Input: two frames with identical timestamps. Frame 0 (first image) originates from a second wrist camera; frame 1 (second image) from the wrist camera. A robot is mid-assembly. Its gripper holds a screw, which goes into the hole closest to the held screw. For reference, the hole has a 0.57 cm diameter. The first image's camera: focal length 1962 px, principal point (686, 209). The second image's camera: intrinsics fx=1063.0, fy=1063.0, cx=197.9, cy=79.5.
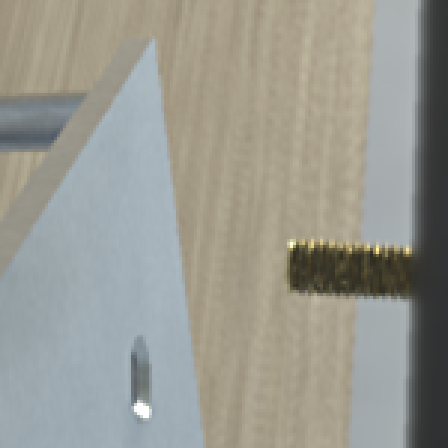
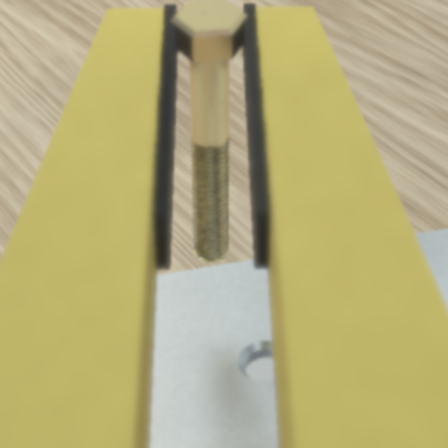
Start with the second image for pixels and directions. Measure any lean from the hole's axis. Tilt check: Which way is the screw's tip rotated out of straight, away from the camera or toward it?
The tip is rotated 4° away from the camera.
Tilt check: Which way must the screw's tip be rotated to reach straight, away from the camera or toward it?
The tip must be rotated 4° toward the camera.
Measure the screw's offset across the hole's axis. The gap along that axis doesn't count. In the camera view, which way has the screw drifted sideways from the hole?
To the left
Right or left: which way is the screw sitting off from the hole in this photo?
left
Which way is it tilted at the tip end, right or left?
left
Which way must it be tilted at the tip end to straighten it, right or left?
right
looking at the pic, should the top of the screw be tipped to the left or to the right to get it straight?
left
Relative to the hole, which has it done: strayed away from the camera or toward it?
away
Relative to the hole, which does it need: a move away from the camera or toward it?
toward
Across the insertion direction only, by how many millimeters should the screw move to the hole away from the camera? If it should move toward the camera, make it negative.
-11 mm
